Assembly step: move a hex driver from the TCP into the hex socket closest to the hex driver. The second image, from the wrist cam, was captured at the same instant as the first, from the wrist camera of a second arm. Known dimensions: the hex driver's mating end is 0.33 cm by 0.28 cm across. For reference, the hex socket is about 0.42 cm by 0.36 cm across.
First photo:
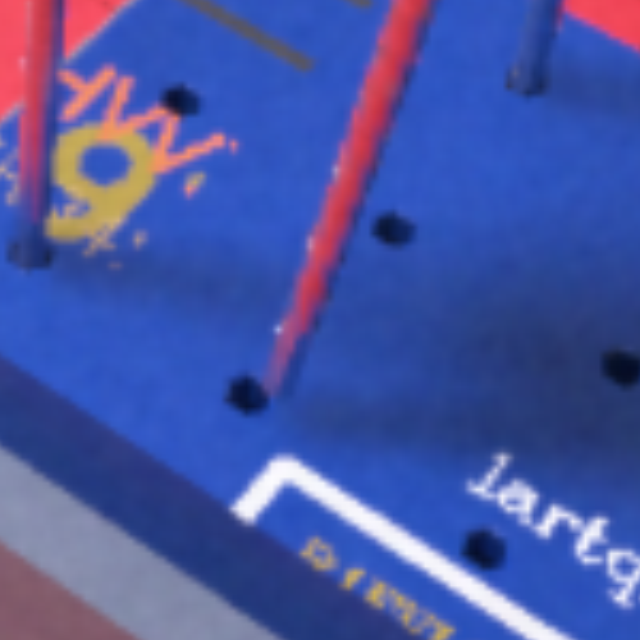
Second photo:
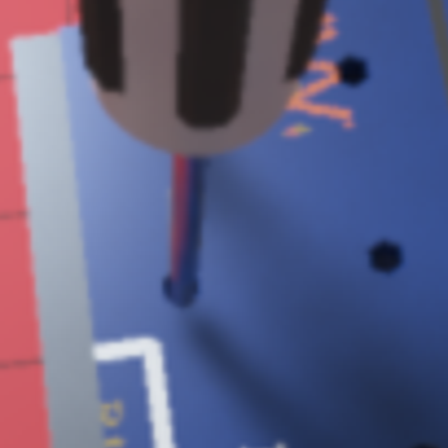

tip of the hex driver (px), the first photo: (277, 387)
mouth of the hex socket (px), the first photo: (249, 393)
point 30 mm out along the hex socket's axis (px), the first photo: (287, 180)
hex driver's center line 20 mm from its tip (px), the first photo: (329, 242)
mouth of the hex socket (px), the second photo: (181, 286)
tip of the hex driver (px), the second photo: (182, 296)
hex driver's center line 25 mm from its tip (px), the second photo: (186, 220)
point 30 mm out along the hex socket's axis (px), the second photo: (156, 177)
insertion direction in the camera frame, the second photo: [0.00, 0.35, 0.94]
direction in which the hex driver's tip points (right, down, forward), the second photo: [-0.10, 0.30, 0.95]
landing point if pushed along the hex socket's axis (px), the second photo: (184, 306)
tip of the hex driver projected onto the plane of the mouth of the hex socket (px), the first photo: (273, 408)

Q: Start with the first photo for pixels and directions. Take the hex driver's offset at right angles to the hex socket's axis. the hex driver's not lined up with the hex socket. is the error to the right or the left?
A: to the right

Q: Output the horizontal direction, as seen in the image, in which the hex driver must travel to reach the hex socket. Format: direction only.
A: left

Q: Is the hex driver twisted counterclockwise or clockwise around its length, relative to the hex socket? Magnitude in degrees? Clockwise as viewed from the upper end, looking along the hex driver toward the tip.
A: Can't tell exactly from this view: somewhere between 28° clockwise and 11° counterclockwise. I'd look again from closer, or from another side.

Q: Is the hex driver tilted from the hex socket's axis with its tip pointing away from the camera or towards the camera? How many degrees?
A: 3° towards

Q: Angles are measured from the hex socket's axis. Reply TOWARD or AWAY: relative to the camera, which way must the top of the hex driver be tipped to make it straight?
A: TOWARD

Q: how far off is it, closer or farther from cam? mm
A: closer, 1.0 mm
